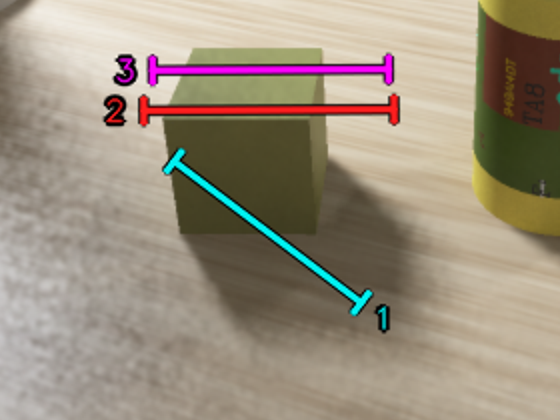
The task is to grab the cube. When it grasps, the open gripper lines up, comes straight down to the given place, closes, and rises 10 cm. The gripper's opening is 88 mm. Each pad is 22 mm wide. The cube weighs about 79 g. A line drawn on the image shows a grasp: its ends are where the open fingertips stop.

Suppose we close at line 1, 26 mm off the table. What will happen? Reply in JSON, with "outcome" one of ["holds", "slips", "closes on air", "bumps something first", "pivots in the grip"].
{"outcome": "bumps something first"}
